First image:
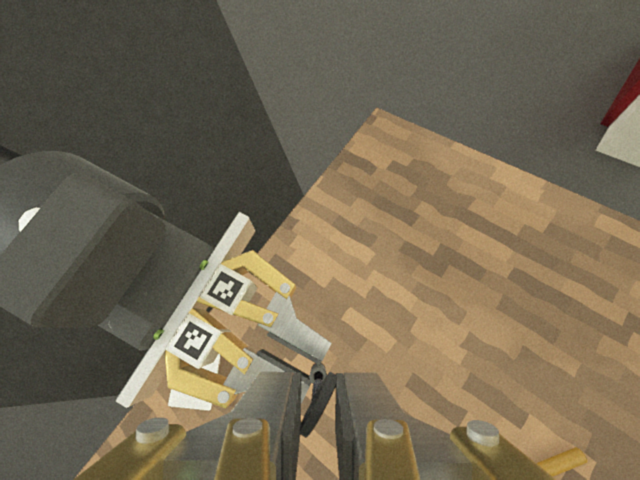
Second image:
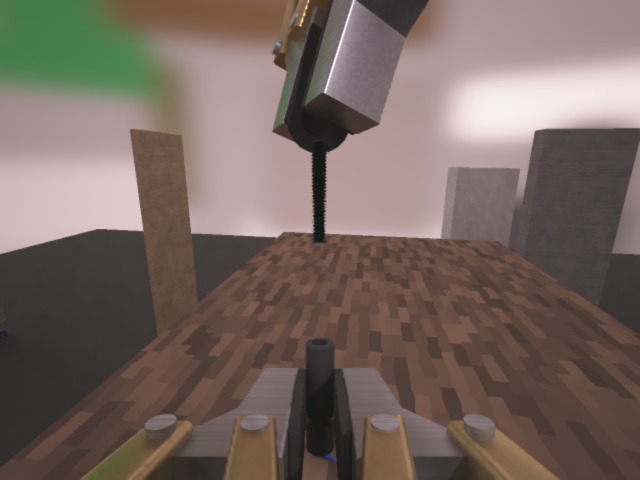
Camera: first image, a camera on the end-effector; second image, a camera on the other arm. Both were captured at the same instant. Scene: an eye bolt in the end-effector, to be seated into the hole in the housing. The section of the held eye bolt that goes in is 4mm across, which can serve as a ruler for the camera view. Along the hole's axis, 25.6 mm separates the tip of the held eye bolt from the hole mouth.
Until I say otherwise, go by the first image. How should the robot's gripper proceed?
It's lined up and straight, so push it straight in.
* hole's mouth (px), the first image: [318, 376]
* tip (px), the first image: [318, 385]
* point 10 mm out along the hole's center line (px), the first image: [318, 379]
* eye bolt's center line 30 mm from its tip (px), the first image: [318, 403]
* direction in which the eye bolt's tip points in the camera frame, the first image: [0.00, 0.29, 0.96]
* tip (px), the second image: [319, 242]
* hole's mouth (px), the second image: [319, 342]
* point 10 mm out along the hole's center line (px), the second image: [319, 303]
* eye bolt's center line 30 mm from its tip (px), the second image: [319, 121]
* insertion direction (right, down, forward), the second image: [0.00, 1.00, 0.05]
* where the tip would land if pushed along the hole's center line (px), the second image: [319, 342]
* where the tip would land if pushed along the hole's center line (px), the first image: [318, 376]
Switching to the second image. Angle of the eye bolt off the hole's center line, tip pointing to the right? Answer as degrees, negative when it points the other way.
-0.1
